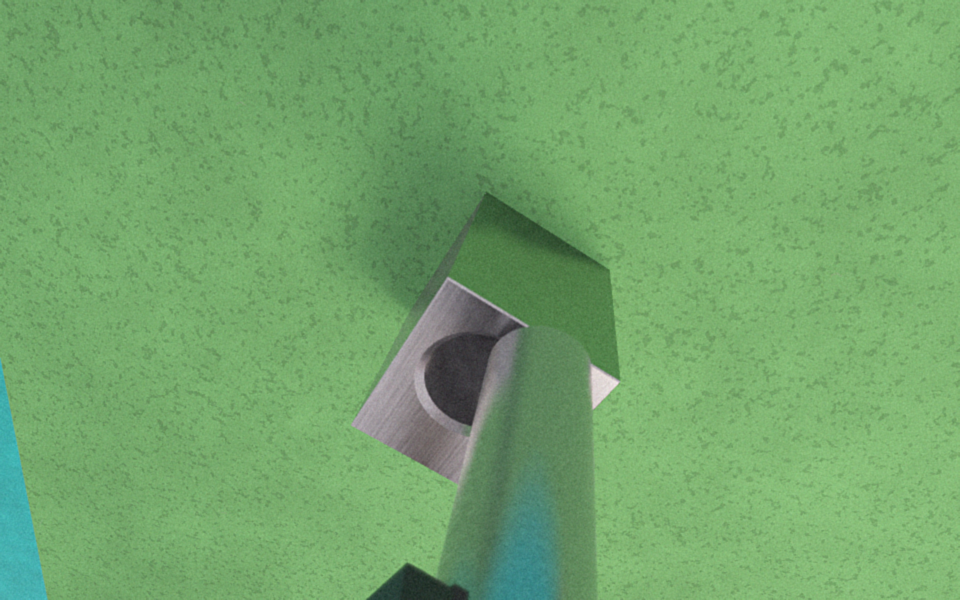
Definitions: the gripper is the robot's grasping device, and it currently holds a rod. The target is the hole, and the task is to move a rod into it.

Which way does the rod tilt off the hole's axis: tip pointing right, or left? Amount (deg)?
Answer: 0 degrees
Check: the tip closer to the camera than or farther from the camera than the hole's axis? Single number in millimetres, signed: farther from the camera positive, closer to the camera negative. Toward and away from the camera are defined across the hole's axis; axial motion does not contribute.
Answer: -11
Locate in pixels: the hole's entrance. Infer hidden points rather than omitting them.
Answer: [478, 387]
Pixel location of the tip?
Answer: [539, 370]
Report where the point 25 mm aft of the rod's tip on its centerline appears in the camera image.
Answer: [531, 442]
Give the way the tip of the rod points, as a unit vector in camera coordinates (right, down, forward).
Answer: [0.15, -0.47, 0.87]
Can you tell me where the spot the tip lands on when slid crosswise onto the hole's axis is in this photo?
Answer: [476, 395]
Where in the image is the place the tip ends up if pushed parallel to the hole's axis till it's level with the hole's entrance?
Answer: [540, 363]
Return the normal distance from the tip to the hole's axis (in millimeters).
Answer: 17
